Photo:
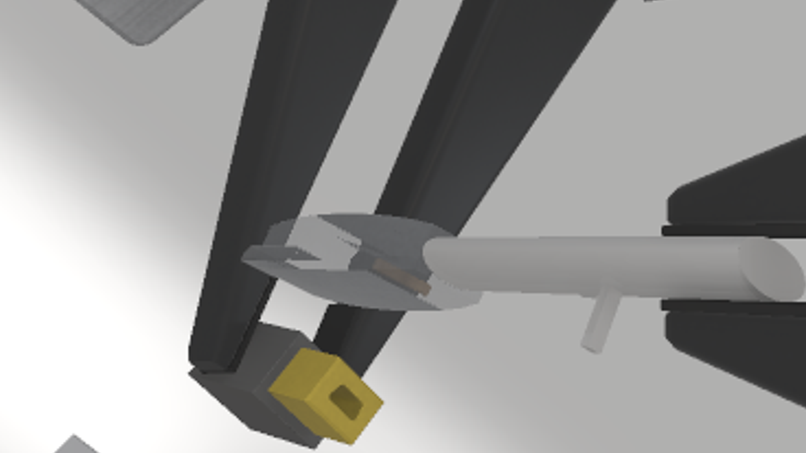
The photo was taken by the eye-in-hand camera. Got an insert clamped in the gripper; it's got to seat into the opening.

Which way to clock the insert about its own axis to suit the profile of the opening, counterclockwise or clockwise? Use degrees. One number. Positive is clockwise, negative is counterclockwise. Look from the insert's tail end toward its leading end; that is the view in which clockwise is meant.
15.9

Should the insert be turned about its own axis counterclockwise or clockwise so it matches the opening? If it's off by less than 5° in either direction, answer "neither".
clockwise

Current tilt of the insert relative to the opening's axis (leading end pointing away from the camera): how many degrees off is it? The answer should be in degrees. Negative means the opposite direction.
6.1

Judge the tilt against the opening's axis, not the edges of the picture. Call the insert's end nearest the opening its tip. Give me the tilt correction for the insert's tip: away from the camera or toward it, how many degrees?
Toward the camera, 6.1°

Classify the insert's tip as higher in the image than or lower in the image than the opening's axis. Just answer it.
higher

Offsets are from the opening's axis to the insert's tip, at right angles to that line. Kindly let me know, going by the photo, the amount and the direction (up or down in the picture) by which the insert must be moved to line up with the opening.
Down, 14.2 mm

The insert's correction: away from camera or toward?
Away from the camera.

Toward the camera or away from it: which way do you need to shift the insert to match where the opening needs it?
Away

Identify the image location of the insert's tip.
(260, 261)

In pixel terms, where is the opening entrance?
(347, 402)

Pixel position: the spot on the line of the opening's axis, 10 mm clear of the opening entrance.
(395, 415)

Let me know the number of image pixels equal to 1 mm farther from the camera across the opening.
6.4

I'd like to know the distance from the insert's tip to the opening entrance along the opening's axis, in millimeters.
5.6

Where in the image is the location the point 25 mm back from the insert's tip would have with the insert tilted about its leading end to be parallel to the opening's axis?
(392, 286)

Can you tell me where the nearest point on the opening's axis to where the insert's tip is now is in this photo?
(373, 409)

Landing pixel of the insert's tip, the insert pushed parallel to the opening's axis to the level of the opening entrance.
(234, 255)
